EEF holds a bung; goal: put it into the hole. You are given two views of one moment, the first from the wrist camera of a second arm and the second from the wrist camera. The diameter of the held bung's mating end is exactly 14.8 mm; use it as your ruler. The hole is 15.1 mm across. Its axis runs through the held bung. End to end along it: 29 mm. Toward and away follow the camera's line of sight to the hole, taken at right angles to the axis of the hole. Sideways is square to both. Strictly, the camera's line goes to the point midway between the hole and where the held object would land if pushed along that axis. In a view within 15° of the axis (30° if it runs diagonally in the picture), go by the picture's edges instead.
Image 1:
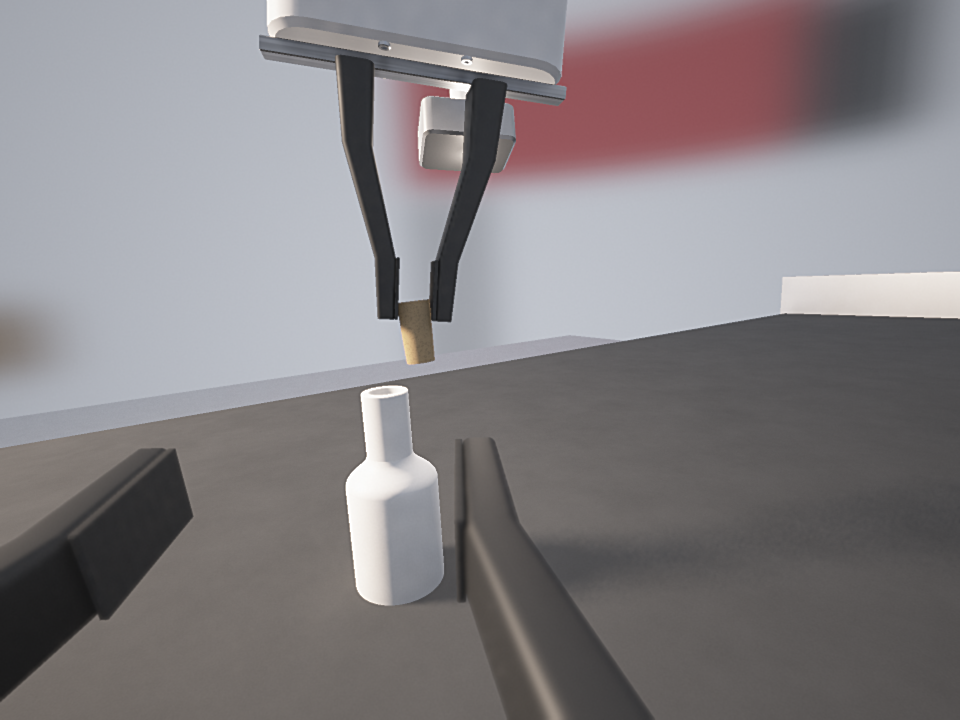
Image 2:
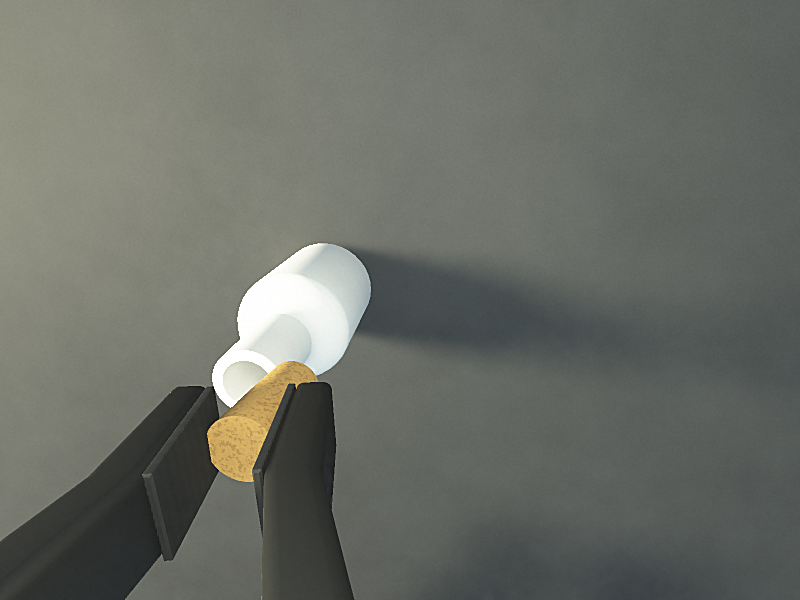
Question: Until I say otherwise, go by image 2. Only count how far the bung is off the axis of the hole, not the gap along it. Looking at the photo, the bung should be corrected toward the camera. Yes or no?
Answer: No
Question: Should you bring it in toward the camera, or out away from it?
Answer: Out away from it
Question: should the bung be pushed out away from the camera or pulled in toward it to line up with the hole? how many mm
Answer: pushed out away from the camera, 16.5 mm
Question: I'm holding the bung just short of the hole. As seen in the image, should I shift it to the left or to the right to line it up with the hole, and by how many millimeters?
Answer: To the left, 10.6 mm
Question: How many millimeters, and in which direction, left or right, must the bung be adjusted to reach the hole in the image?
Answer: 10.6 mm, left
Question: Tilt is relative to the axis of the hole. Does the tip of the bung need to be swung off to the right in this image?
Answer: No.
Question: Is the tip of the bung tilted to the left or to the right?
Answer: The tip is tilted to the right.
